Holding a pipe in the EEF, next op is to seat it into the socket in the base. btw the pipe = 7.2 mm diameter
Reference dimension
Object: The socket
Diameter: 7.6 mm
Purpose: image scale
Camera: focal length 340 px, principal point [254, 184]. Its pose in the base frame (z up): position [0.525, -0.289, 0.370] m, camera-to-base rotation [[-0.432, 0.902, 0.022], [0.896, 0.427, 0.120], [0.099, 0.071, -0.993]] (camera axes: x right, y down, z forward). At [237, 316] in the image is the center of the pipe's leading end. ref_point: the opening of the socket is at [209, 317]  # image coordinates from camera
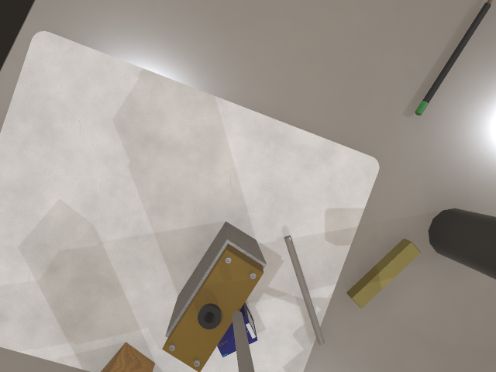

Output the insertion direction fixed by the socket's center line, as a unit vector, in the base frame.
[0.01, 0.10, -0.99]
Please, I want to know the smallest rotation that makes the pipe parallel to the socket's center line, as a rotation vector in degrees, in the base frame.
[3, 6, 1]
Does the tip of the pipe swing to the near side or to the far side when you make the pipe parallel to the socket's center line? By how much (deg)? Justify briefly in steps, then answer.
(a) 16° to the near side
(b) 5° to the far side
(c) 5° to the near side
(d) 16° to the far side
Tip at [237, 316]
50 mm back along its center line: [242, 347]
If it were straight, that would be at [233, 354]
The difference has a component of 7.5 px to the near side
At about 1.87 px/mm, that's 7.5 / 1.87 = 4.0 mm
Its rear end leans asin(4.0 / 50) = 5° that way, so its tip points to the far side
Answer: c
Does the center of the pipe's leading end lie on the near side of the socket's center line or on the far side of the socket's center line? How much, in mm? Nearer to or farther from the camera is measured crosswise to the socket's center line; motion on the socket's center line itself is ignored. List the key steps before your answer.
Tip at [237, 316], socket at [209, 317]
Gap along the axis ≈ 5.9 mm
Pushed straight in, it lands at [237, 312]
Its miss has a component of 10.3 px to the near side
Scale that way ≈ 1.43 px/mm
Offset = 10.3 / 1.43 = 7.2 mm
Answer: 7.2 mm to the near side
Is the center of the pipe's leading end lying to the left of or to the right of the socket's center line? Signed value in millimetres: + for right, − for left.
18.6
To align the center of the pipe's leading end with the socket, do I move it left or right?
Left
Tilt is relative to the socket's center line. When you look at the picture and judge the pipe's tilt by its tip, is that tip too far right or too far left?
The tip is too far left.
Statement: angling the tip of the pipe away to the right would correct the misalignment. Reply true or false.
true
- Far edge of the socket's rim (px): [208, 323]
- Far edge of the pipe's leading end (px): [236, 321]
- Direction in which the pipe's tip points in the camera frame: [-0.11, 0.05, 0.99]
